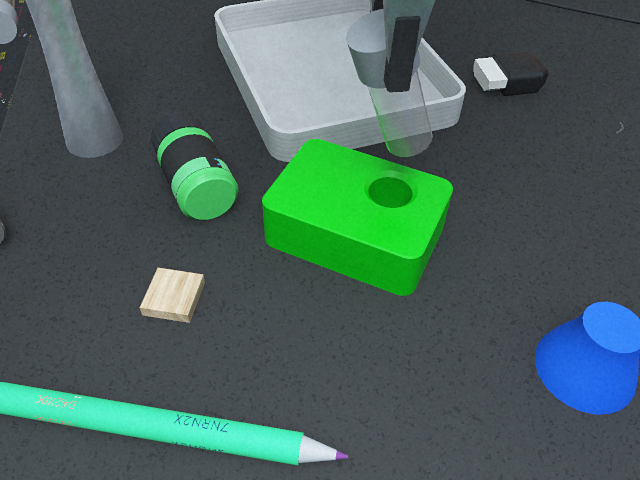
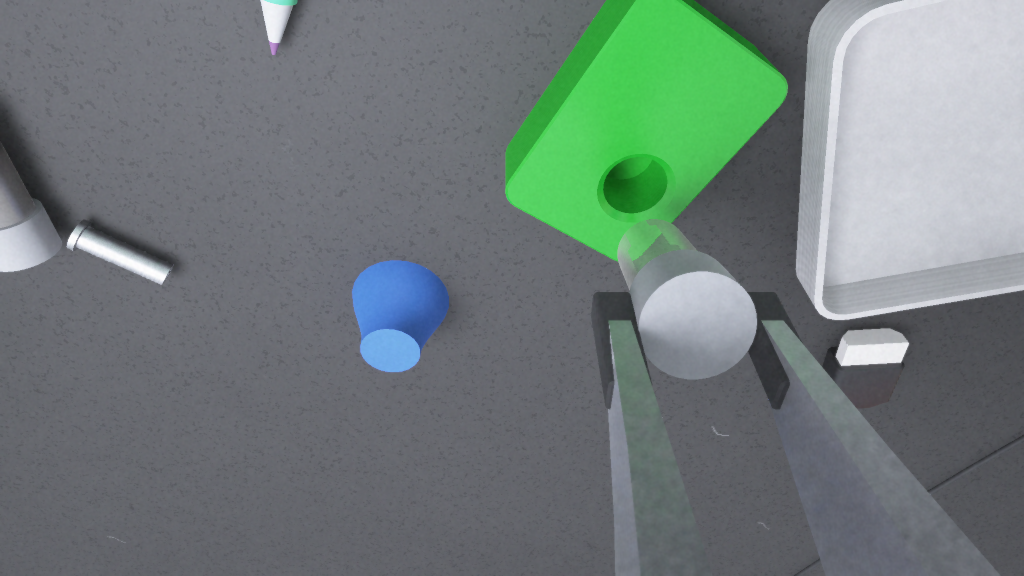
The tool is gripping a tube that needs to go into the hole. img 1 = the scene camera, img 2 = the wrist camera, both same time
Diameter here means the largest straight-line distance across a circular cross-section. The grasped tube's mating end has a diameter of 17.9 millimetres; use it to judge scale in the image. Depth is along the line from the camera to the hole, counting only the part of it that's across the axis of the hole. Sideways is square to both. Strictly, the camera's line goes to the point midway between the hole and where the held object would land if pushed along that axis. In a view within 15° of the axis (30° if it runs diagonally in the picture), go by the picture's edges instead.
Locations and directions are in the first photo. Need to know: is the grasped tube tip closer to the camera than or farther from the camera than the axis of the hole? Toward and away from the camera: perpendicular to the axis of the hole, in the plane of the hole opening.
Farther
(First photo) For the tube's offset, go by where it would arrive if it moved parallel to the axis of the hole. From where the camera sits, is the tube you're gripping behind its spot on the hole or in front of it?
Behind
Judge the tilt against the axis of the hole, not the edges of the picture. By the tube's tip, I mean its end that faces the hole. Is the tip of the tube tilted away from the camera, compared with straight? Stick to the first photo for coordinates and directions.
Yes
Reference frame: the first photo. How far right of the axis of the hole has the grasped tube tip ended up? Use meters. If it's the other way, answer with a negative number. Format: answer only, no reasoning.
0.0044
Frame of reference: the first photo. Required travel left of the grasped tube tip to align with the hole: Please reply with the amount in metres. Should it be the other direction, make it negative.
0.0044
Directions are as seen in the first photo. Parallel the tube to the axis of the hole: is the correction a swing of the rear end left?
No
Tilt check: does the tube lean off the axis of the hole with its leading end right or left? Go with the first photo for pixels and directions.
Right
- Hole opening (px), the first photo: [390, 188]
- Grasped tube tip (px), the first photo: [409, 141]
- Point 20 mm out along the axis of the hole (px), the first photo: [396, 151]
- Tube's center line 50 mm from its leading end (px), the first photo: [379, 34]
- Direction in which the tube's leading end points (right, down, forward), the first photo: [0.31, 0.56, 0.77]
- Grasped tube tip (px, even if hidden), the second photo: [651, 251]
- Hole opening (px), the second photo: [636, 189]
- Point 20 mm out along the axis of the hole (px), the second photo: [648, 227]
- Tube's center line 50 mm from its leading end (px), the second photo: [695, 323]
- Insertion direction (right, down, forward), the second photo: [0.00, -0.62, 0.78]
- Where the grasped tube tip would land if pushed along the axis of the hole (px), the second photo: [636, 204]
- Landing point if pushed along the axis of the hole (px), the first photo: [401, 186]
